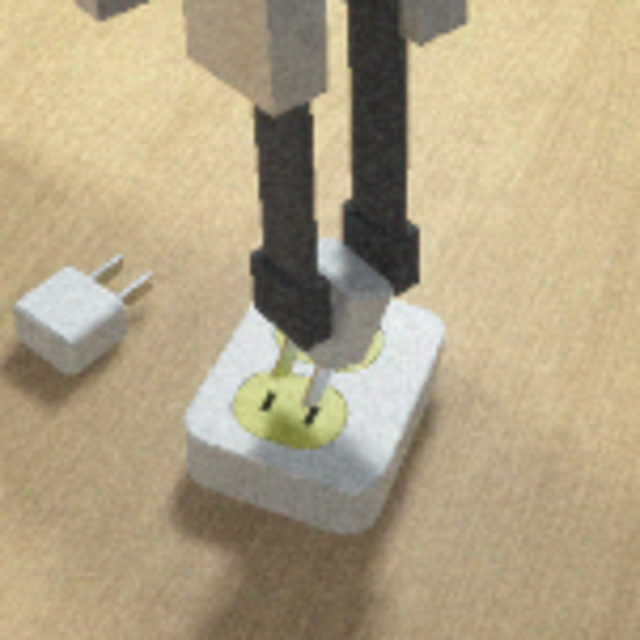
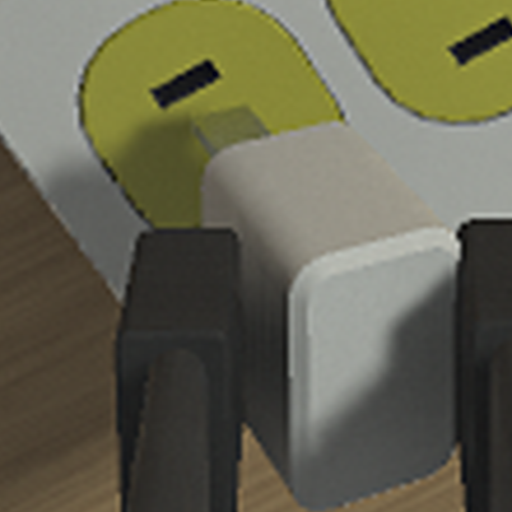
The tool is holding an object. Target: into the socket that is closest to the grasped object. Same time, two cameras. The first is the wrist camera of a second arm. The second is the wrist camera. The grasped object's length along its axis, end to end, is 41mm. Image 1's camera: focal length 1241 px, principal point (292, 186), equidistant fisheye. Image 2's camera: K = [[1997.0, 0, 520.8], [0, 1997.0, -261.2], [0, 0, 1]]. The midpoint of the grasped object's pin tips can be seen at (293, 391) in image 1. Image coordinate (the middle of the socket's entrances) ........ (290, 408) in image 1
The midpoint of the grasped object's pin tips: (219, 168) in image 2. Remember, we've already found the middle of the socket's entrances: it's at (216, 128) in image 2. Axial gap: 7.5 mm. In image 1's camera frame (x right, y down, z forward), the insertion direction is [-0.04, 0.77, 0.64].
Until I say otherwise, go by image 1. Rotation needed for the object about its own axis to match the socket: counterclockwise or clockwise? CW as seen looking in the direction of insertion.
Counterclockwise
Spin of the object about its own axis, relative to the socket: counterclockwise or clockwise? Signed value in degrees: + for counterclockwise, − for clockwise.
-29.4
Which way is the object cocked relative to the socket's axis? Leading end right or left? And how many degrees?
Left, 15.7 deg
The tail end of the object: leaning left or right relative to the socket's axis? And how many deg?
Right, 15.7 deg
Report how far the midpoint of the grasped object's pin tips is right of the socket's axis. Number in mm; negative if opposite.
0.8
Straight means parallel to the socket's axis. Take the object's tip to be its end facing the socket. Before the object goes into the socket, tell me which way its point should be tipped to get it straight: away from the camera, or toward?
Away
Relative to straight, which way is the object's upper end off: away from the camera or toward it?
Its upper end is off away from the camera.
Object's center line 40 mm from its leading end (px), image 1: (343, 269)
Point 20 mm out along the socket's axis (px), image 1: (292, 359)
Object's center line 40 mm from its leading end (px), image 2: (376, 369)
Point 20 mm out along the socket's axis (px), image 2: (213, 225)
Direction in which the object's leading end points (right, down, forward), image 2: [-0.48, -0.27, 0.83]
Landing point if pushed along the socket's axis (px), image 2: (220, 134)
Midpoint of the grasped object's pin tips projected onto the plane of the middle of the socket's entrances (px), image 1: (292, 409)
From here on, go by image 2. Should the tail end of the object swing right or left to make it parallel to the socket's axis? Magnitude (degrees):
Left, 21.2 deg
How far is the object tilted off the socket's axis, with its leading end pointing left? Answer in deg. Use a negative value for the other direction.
21.2
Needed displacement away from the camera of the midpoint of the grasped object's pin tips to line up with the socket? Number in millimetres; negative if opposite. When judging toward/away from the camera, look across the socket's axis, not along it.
-0.7
